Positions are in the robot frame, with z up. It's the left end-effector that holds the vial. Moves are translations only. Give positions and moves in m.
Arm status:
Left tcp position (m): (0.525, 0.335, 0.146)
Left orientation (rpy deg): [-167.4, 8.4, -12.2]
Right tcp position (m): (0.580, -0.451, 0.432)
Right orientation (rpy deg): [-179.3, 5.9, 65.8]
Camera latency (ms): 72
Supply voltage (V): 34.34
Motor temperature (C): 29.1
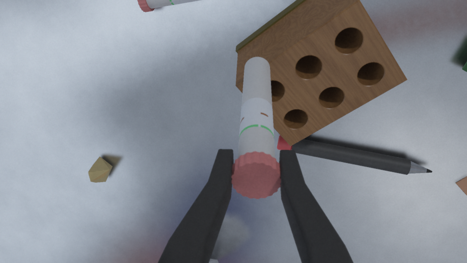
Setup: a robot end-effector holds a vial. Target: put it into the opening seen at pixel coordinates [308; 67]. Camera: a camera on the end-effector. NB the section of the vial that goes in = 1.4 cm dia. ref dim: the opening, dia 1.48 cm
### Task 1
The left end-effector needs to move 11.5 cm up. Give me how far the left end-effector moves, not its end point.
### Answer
(0.000, 0.000, 0.115)
